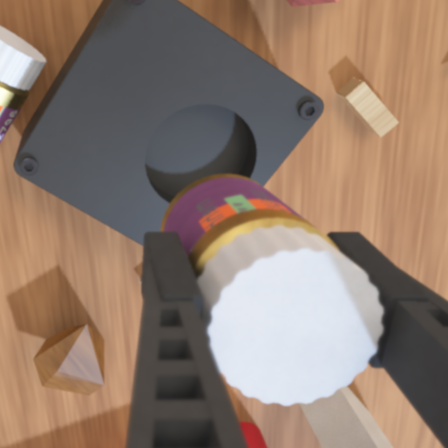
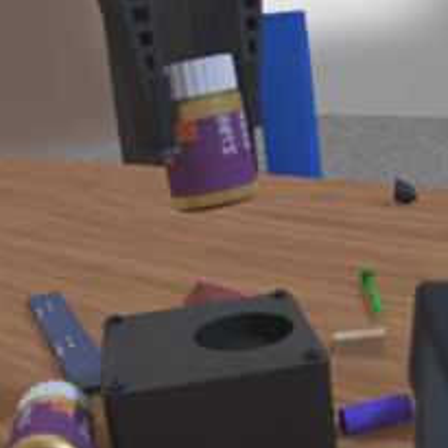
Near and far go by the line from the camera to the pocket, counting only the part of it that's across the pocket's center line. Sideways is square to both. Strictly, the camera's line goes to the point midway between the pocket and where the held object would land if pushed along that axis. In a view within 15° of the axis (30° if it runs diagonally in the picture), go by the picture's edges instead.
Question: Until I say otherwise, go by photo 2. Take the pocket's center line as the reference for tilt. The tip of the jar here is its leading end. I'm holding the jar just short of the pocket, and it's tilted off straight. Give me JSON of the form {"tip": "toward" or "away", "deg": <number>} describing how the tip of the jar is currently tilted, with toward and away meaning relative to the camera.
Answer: {"tip": "toward", "deg": 5.3}
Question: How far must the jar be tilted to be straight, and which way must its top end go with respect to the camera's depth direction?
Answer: 5.3 degrees, top end toward the camera
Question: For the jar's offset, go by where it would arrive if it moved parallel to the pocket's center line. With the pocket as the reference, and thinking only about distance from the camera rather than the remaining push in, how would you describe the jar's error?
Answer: Closer to the camera than the target
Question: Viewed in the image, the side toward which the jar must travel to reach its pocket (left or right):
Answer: Right
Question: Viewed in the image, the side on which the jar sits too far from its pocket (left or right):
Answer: Left
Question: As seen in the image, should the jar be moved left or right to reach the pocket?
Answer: Right
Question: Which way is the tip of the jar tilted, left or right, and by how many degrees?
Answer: Right, 4.2 degrees
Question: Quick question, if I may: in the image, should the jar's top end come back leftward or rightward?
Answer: It should come back 4.2° rightward.
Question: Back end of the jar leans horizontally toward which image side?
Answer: Left
